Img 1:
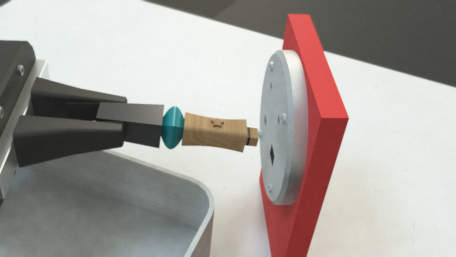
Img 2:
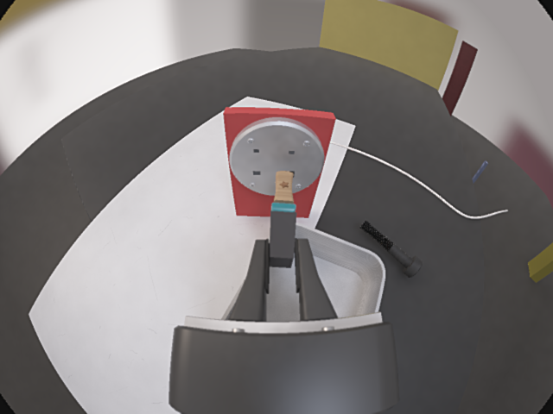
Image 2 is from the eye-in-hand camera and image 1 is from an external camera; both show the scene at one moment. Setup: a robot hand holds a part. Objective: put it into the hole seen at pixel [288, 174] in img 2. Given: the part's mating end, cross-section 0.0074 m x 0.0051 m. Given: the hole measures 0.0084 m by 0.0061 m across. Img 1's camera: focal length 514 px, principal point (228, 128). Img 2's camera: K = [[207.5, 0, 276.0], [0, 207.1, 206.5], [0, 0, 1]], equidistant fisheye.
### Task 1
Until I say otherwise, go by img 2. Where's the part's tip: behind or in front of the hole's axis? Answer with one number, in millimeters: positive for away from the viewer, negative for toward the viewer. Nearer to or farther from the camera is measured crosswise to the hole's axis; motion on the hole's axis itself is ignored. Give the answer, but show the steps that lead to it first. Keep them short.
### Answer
Img 2: tip at (284, 173), hole at (288, 174)
Img 1: tip at (257, 137), hole at (272, 155)
Let g be the gap along the axis, d the offset away from img 2's camera, and s the offset to the right in img 2
s ≈ -3.3 mm
In img 2 it looks -0.8 mm out along the axis: 0.67 g + 0.74 d + 0.01 s = -0.8
In img 1 it looks 7.0 mm out along the axis: 0.98 g + 0.11 d - 0.15 s = 7.0
Solving: g = 7.5 mm, d = -7.8 mm
Answer: -7.8

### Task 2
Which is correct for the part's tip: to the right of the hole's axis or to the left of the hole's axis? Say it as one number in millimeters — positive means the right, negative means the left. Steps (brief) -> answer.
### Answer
Tip at (284, 173), hole at (288, 174)
Gap along the axis ≈ 7.5 mm
Pushed straight in, it lands at (284, 167)
Its miss has a component of 4.2 px to the left
Scale that way ≈ 1.28 px/mm
Offset = 4.2 / 1.28 = 3.3 mm
Answer: -3.3

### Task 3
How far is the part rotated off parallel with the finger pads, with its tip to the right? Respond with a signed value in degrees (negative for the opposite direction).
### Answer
3

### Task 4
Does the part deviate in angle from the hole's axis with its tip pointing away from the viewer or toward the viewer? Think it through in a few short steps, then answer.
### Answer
Tip at (284, 173)
50 mm back along its center line: (282, 226)
If it were straight, that would be at (286, 230)
The difference has a component of 4.3 px toward the viewer
At about 0.93 px/mm, that's 4.3 / 0.93 = 4.6 mm
Its rear end leans asin(4.6 / 50) = 5° that way, so its tip points away from the viewer
Answer: away

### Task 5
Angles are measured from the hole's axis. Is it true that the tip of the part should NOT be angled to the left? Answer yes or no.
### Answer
no

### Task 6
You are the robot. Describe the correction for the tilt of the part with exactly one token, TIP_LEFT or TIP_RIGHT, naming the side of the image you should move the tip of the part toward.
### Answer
TIP_LEFT
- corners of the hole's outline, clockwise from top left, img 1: (271, 144), (274, 156), (272, 166), (270, 153)
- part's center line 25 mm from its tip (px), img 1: (204, 131)
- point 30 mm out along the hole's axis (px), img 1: (209, 154)
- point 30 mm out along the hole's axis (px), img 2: (290, 203)
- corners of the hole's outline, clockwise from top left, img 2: (283, 171), (294, 171), (293, 177), (283, 176)
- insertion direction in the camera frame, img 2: [0.00, -0.78, 0.63]
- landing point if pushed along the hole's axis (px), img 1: (272, 137)

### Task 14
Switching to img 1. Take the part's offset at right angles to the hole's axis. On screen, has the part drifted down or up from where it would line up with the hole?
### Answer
Up
